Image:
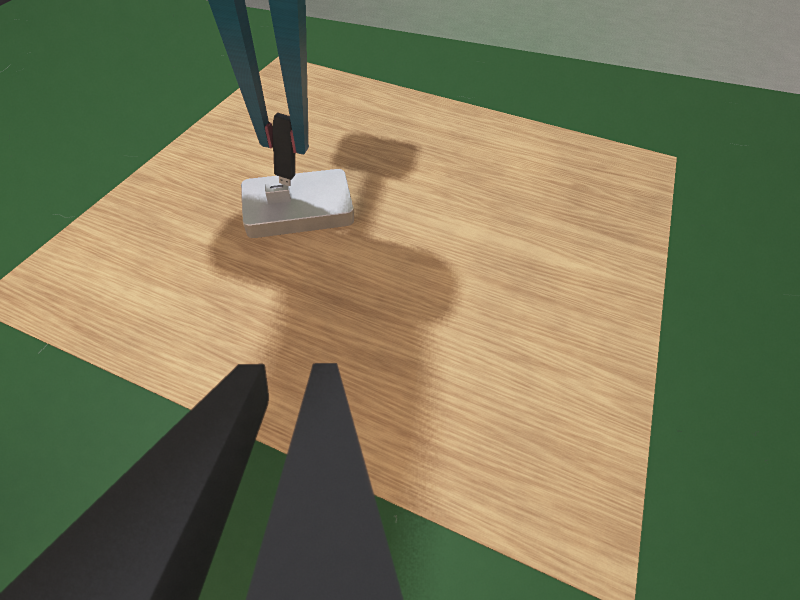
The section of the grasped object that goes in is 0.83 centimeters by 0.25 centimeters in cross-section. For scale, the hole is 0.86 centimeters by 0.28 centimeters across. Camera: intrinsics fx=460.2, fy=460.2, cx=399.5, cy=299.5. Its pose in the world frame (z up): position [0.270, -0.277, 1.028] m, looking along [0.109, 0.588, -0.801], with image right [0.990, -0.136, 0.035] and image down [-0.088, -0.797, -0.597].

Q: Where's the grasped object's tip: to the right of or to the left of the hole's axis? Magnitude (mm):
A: 5.6 mm right

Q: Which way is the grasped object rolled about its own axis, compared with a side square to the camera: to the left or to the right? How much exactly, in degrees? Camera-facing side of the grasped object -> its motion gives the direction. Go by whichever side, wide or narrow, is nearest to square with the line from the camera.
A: Unclear from this view: somewhere between 38° left and 9° left. A closer look or another angle would help.

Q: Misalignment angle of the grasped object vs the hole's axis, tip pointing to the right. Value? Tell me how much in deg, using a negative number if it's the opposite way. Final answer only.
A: -9

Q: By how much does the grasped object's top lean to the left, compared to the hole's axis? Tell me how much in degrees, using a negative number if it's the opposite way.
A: -9

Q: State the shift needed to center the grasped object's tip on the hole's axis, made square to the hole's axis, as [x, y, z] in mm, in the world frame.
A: [-5.7, 0.4, 0.0]

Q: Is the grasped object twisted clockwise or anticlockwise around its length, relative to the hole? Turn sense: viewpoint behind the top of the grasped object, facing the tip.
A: Clockwise

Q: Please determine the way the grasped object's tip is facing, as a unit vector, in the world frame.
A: [-0.14, -0.04, -0.99]
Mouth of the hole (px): (276, 186)
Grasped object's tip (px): (285, 183)
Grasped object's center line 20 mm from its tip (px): (284, 157)
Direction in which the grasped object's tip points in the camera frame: [-0.17, 0.63, 0.76]
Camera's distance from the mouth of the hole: 32.1 cm
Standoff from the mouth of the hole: 2.2 mm
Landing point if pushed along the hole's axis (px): (285, 186)
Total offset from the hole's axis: 5.8 mm
